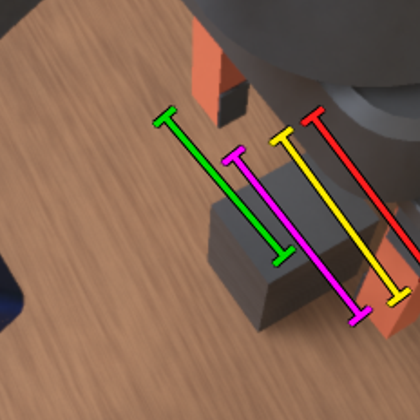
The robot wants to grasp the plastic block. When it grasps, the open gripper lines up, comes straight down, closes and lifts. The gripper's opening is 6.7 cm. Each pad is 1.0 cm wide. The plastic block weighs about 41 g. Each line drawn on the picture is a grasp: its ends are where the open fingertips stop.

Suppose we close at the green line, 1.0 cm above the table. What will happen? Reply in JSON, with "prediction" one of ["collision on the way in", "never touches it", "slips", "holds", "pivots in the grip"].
{"prediction": "collision on the way in"}
